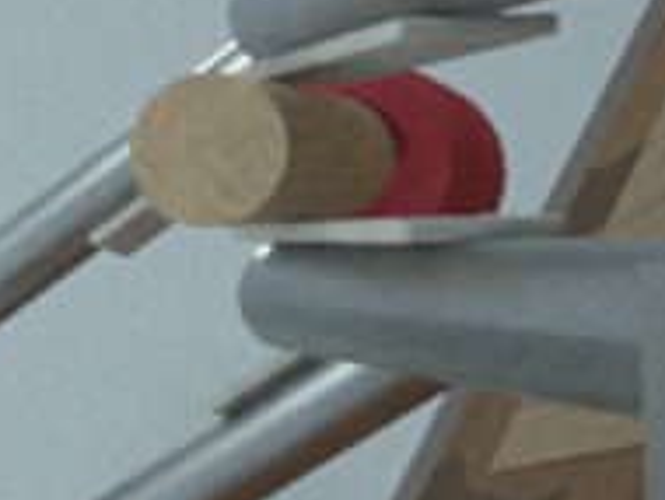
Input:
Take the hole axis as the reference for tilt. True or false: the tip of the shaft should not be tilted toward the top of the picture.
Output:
True

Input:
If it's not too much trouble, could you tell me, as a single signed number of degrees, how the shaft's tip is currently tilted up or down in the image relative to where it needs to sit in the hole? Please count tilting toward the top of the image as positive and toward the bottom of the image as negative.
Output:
+3°

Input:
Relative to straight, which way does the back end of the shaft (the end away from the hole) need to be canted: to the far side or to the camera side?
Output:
Far side
